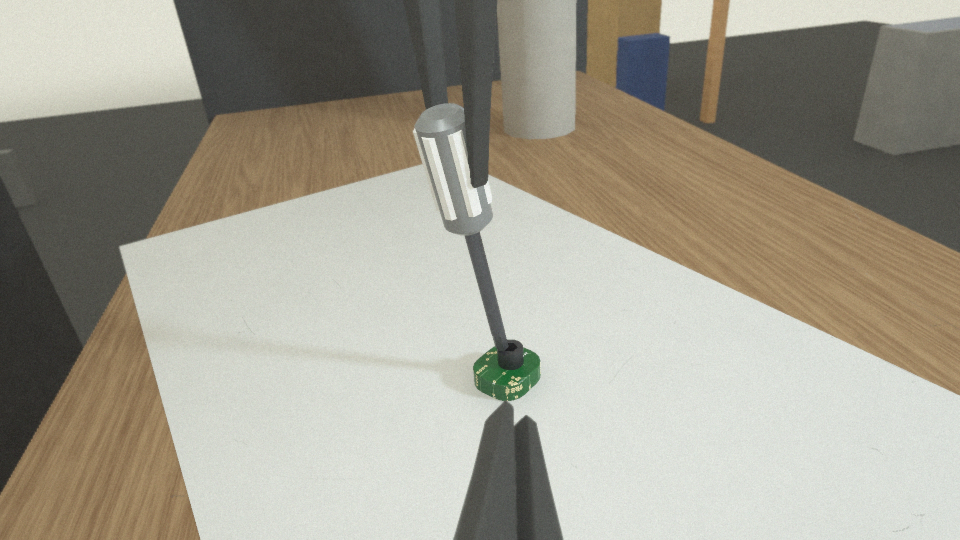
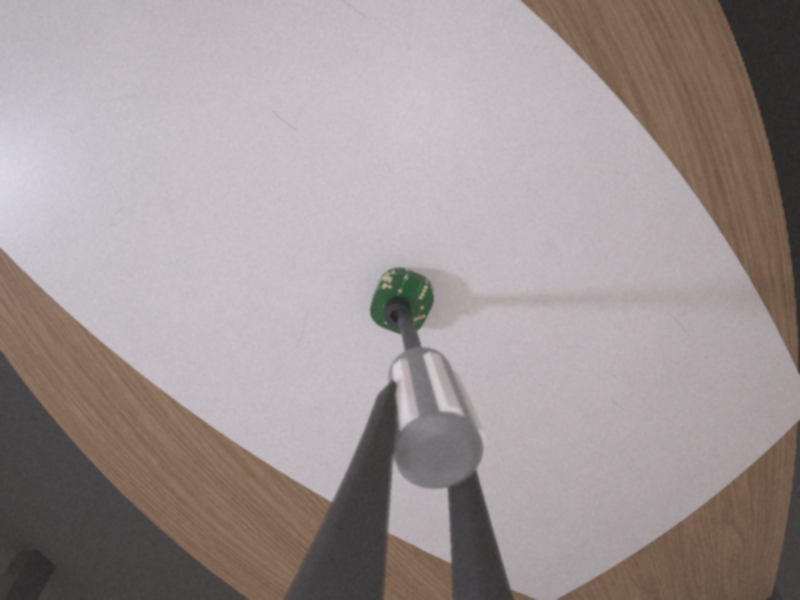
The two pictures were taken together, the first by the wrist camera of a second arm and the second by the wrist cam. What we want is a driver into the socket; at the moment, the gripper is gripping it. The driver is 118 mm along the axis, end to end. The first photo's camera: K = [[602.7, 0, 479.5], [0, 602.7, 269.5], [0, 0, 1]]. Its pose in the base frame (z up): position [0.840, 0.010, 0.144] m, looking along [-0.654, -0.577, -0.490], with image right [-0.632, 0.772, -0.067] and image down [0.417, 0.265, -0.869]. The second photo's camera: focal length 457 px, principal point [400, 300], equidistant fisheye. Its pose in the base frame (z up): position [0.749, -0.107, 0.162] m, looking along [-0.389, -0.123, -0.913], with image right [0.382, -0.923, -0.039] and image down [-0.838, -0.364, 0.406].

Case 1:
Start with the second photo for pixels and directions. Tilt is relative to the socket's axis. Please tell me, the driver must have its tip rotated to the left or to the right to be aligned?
To the right.
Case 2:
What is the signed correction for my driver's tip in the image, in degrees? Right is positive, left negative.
4.9°
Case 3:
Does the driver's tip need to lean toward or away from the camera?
It needs to lean toward the camera.
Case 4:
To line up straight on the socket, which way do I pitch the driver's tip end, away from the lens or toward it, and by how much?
Toward the lens, 10.1°
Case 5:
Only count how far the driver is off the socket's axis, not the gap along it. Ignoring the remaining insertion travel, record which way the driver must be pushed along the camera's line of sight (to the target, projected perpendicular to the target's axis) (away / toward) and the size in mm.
Away, 2 mm
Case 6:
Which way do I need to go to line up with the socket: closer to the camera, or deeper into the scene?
Deeper into the scene.
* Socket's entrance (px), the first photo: [510, 347]
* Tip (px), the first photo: [502, 347]
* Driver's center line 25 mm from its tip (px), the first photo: [491, 307]
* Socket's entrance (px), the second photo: [397, 316]
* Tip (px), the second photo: [404, 313]
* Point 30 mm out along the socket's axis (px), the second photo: [393, 348]
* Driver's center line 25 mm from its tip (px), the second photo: [408, 329]
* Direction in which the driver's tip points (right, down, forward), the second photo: [-0.06, -0.25, 0.97]
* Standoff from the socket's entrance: 1 mm
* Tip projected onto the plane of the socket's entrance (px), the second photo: [404, 312]
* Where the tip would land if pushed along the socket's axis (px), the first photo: [502, 348]
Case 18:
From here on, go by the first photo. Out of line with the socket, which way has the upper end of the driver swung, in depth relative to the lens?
Toward the lens
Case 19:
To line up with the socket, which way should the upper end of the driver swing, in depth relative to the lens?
Away from the lens
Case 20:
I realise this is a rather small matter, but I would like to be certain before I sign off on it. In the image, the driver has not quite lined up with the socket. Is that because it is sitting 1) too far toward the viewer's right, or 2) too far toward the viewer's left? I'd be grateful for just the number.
2
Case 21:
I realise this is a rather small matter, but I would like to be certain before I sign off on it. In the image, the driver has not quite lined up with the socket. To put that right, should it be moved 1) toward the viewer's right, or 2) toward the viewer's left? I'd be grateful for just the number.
1
